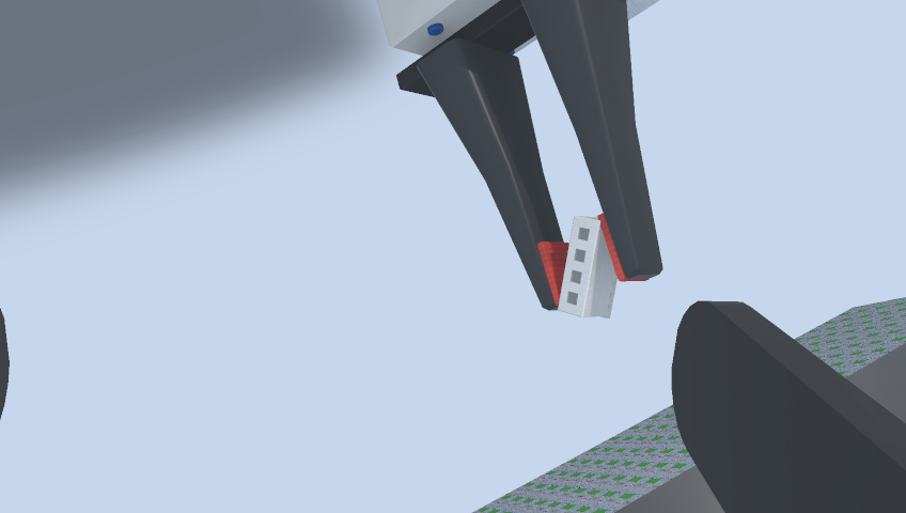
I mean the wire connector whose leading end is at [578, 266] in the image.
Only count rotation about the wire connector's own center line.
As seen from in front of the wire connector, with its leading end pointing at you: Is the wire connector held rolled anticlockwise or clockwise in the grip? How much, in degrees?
31.9 deg clockwise

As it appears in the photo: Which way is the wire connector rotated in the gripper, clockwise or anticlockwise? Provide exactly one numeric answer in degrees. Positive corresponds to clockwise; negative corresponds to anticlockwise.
31.9

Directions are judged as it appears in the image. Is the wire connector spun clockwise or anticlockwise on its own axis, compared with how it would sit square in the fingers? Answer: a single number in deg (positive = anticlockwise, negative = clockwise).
-31.9
